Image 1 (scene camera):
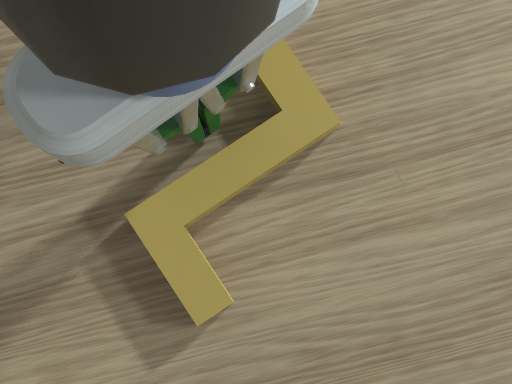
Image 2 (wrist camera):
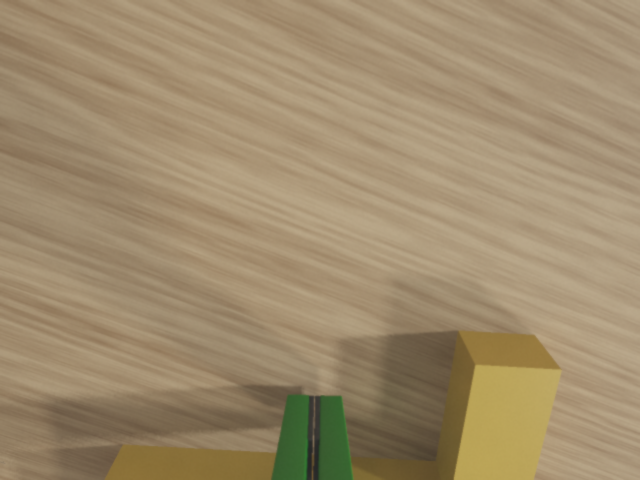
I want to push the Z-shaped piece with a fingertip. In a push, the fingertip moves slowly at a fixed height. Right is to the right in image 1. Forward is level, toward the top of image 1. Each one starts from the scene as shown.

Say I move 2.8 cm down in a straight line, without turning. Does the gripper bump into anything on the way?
Yes.

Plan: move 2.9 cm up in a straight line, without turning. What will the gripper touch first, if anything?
Nothing

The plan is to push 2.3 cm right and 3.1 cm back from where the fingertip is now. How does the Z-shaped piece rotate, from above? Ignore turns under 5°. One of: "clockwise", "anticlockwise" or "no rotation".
no rotation

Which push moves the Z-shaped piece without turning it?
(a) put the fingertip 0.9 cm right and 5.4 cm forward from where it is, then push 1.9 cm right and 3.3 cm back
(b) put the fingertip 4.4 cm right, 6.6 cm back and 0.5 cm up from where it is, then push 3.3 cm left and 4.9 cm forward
(b)

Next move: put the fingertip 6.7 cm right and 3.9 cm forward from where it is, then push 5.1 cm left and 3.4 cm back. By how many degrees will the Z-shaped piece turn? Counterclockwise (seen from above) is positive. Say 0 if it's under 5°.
12

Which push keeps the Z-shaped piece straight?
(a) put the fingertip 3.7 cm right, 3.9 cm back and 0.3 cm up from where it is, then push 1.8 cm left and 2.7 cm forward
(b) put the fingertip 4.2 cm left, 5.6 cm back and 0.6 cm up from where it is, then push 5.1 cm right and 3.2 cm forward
(b)

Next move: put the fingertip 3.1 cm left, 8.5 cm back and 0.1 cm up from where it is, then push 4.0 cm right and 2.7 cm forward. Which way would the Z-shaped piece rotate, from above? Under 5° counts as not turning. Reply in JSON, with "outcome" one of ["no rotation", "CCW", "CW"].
{"outcome": "CCW"}

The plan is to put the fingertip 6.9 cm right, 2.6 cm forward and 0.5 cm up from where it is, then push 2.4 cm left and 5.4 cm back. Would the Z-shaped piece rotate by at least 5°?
Yes

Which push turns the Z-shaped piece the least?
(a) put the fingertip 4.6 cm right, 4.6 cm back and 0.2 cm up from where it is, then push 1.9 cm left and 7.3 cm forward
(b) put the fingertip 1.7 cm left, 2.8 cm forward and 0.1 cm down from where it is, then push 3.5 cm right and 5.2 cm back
(b)

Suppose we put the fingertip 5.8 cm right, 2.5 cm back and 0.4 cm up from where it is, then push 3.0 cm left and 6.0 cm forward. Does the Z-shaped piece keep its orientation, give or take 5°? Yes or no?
No

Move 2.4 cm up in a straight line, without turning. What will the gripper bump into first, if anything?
Nothing

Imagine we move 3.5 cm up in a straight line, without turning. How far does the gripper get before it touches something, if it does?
All the way
